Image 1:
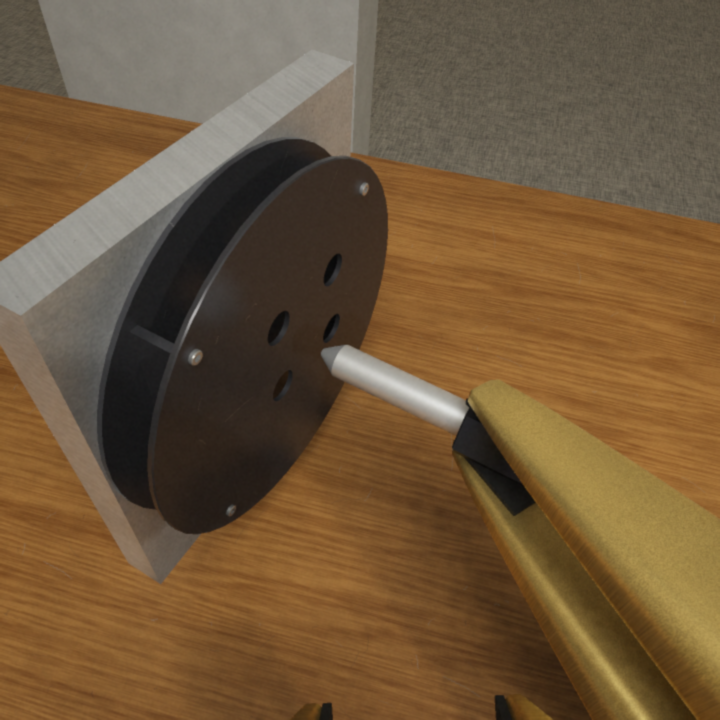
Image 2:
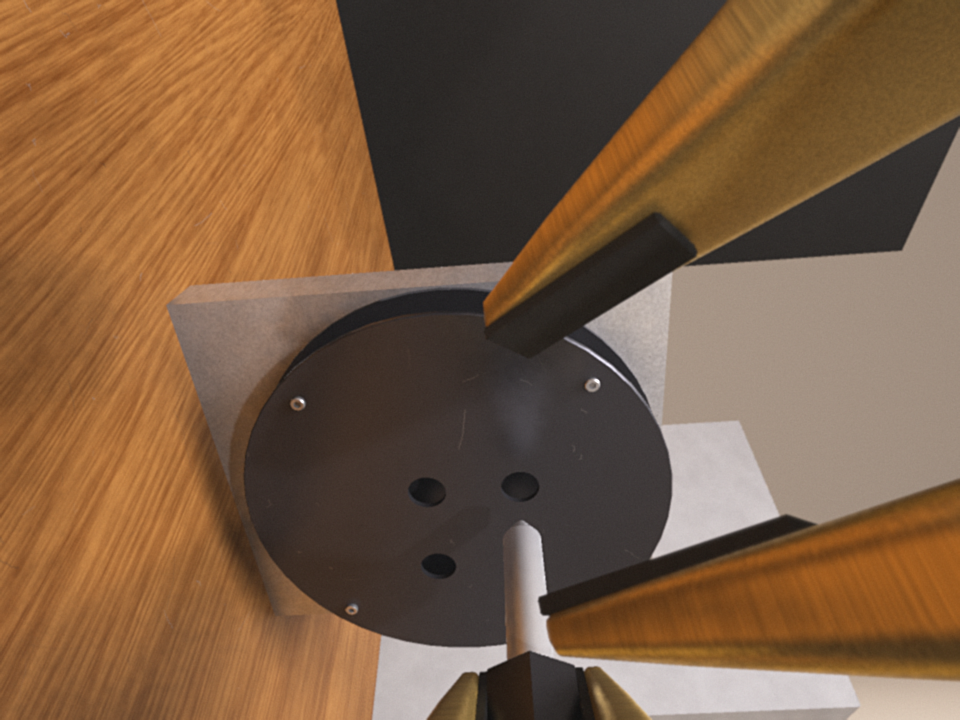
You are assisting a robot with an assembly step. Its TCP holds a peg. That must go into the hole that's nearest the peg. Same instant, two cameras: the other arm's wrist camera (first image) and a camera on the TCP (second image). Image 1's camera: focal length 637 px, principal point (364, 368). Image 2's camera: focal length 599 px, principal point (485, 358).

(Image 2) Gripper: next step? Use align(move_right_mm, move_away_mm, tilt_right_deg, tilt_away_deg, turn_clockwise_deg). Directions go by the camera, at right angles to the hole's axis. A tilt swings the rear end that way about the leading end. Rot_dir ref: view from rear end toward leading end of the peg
align(0.5, 0.5, 0, 0, 0)
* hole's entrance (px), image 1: (278, 328)
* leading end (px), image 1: (322, 352)
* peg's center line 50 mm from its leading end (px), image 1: (466, 421)
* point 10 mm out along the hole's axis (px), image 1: (304, 340)
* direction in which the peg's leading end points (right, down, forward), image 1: [-0.87, -0.41, 0.28]
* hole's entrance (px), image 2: (520, 487)
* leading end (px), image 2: (520, 523)
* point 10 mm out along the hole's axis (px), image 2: (521, 508)
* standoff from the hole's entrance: 17.2 mm
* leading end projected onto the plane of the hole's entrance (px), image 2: (518, 486)
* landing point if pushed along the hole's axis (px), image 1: (278, 330)
